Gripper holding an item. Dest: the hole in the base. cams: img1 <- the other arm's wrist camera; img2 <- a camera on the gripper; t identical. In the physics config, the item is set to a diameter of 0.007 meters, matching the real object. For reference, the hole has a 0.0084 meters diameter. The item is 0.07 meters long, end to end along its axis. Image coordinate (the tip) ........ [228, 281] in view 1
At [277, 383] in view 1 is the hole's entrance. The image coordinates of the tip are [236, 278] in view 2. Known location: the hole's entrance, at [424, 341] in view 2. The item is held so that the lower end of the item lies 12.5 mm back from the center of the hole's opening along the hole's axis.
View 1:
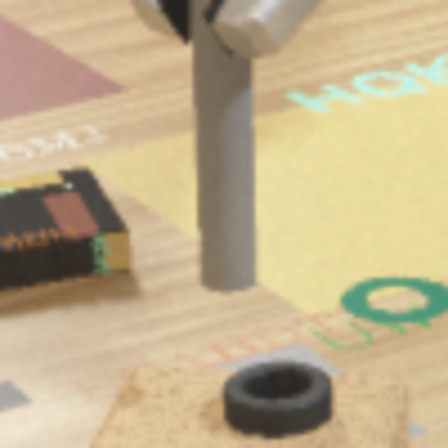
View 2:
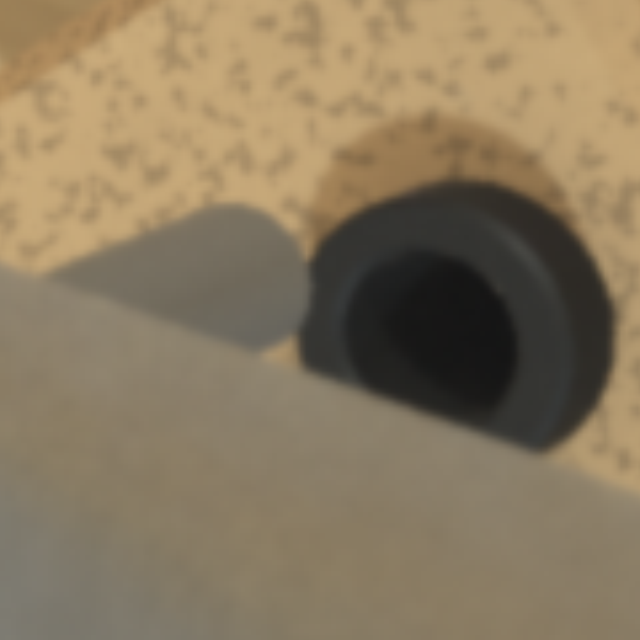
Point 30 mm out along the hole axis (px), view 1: [263, 147]
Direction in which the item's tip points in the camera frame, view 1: [0.04, 0.87, 0.49]
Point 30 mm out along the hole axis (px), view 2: [29, 504]
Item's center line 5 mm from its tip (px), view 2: [174, 305]
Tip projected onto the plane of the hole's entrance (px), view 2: [393, 219]
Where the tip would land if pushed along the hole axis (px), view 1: [235, 376]
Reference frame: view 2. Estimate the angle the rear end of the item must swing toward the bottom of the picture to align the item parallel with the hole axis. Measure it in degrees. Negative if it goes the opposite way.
-1.5
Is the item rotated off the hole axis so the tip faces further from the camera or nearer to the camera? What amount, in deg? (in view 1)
1.4 deg nearer
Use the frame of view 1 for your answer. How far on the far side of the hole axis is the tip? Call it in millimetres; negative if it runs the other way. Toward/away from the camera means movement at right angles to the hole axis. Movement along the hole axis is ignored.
+3
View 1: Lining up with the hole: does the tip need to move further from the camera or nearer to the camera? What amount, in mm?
3 mm nearer
